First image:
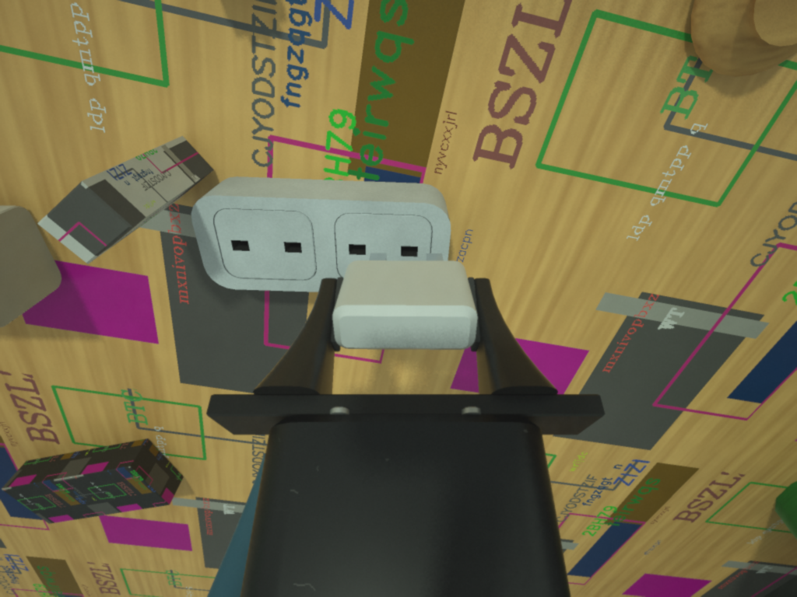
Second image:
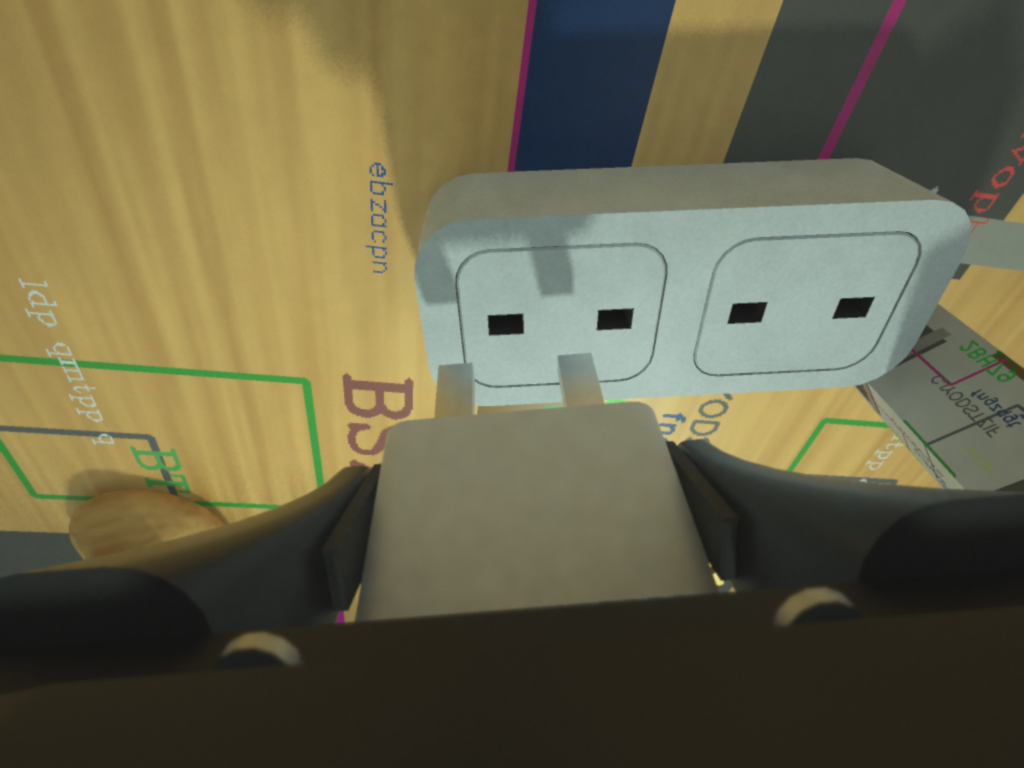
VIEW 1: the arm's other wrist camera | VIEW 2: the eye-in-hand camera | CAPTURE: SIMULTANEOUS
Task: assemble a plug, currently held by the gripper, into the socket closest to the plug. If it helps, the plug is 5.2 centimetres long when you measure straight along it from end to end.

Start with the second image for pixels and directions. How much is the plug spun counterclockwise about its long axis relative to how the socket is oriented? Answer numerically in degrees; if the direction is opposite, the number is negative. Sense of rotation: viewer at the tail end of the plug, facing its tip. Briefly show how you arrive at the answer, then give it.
Across its tip, its midline runs from (440, 371) to (590, 359)
Matched to the socket, that would run from (439, 369) to (590, 361)
So it's rolled about 2° counterclockwise
Answer: 2
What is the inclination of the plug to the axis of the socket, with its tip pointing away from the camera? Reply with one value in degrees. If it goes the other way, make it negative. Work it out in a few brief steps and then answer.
If it were straight, the plug would be seen about 37° from end-on
It's seen about 40° from end-on
Its tail end leans 40 - 37 = 3° away from the camera, so its tip points toward the camera
Answer: -3
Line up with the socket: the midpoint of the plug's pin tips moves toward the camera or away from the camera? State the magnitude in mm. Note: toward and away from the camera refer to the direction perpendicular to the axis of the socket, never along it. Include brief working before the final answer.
The second image: tip at (515, 365), socket at (560, 322)
The first image: tip at (406, 257), socket at (383, 250)
Let g be the gap along the axis, d the offset away from the second image's camera, and s the offset to the right in the second image
s ≈ -9.9 mm
In the second image it looks 6.1 mm out along the axis: 0.54 g + 0.84 d + 0.07 s = 6.1
In the first image it looks 1.6 mm out along the axis: 0.44 g - 0.88 d + 0.19 s = 1.6
Solving: g = 10.5 mm, d = 1.3 mm
Answer: toward, 1.3 mm
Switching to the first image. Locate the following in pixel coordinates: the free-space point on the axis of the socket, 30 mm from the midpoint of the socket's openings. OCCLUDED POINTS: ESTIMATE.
(379, 287)
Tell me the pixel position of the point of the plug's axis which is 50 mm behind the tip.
(404, 328)
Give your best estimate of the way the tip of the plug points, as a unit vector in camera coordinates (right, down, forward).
[0.01, -0.51, 0.86]
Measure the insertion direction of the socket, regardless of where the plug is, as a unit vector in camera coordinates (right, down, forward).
[0.00, -0.55, 0.84]
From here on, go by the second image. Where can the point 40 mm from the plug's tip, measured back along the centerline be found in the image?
(532, 559)
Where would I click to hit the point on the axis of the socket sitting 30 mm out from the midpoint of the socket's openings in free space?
(582, 424)
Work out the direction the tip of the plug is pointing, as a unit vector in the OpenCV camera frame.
[-0.07, -0.67, 0.74]
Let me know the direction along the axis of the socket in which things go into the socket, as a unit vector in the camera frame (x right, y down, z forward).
[-0.06, -0.63, 0.77]
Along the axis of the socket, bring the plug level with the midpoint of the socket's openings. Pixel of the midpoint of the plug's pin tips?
(513, 334)
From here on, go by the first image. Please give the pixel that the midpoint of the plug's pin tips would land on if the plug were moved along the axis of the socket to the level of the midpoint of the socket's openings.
(406, 246)
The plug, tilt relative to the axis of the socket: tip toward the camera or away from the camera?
away
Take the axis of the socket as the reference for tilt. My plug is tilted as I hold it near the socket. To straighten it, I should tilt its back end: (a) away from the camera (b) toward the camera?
a
